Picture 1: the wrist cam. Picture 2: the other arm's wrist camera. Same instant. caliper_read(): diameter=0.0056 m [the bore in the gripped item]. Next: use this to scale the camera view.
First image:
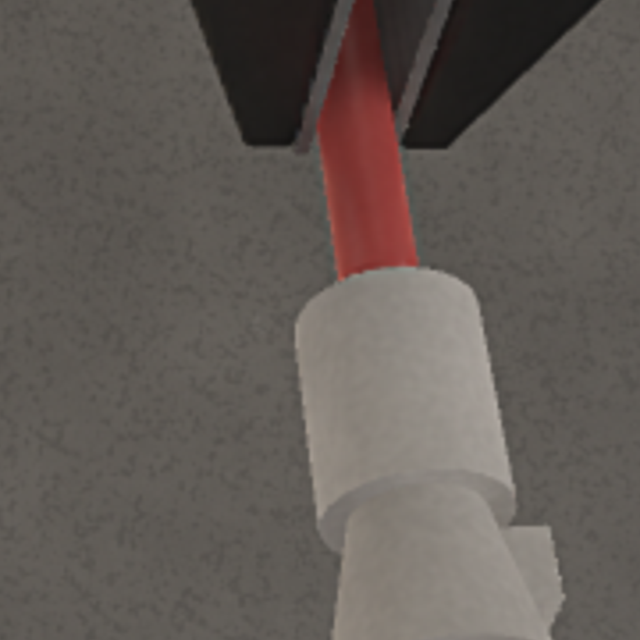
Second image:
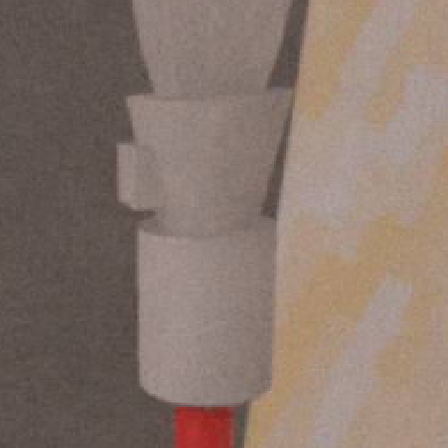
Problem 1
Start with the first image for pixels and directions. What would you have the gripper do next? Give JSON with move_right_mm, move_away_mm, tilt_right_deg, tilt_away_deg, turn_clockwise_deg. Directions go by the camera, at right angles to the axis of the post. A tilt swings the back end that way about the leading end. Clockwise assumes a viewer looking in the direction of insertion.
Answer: {"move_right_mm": 0.0, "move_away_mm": 0.0, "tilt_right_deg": 0, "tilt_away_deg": 0, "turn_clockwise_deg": 0}
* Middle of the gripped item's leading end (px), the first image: (385, 319)
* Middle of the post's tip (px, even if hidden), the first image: (381, 295)
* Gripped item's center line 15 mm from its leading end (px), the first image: (418, 526)
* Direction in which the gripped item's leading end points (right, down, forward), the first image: [-0.05, -0.87, 0.50]
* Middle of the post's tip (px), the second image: (204, 402)
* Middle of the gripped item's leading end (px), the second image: (204, 382)
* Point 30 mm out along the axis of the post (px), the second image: (210, 56)
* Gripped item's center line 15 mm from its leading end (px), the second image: (206, 217)
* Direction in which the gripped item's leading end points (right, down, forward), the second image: [0.06, 0.95, 0.30]
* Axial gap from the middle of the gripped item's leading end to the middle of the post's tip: 1.9 mm
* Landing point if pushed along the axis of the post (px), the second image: (204, 402)
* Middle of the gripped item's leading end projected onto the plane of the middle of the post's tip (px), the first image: (381, 295)
